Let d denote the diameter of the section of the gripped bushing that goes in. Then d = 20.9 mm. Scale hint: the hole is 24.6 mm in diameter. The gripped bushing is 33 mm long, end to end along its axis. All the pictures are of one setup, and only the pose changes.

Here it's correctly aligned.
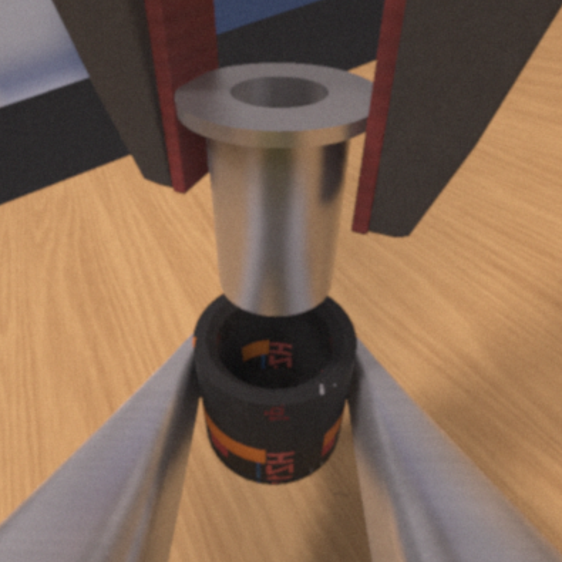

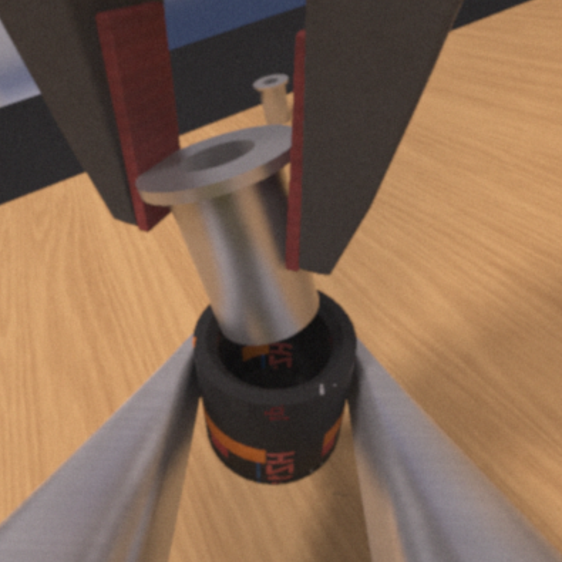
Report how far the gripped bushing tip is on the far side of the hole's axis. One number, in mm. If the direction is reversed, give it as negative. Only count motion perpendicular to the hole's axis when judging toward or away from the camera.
2.1
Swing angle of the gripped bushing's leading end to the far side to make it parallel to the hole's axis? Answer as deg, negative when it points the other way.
8

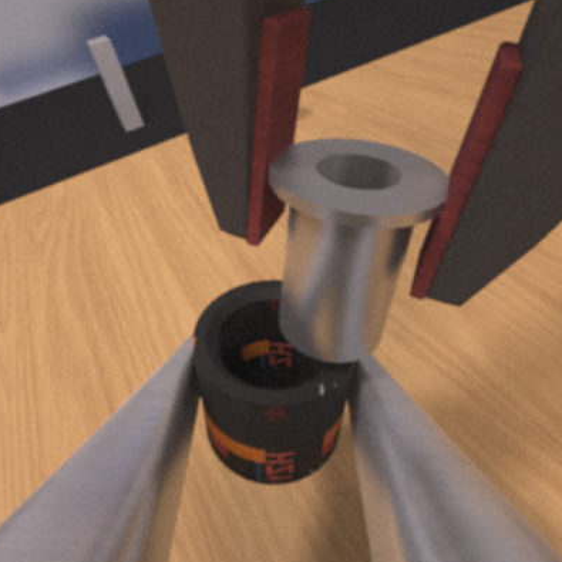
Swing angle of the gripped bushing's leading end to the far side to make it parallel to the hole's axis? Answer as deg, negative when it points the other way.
3

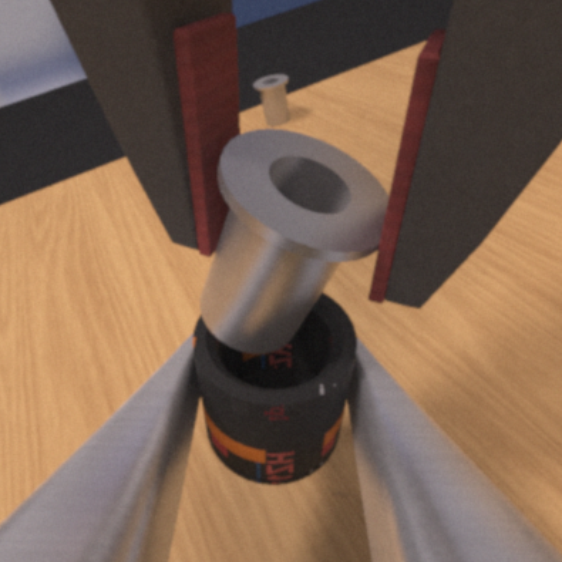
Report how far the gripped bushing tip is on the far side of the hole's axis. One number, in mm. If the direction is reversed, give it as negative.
2.7
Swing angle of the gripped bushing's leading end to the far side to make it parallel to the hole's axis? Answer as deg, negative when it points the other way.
-8
